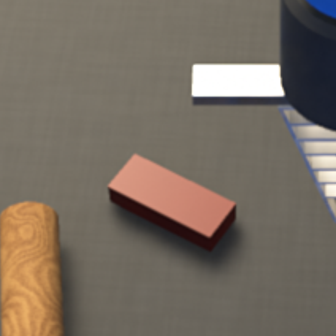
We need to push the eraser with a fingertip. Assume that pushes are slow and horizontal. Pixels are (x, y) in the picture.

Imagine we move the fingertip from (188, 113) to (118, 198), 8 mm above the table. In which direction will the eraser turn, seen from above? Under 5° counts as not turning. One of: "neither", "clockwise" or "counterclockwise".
counterclockwise
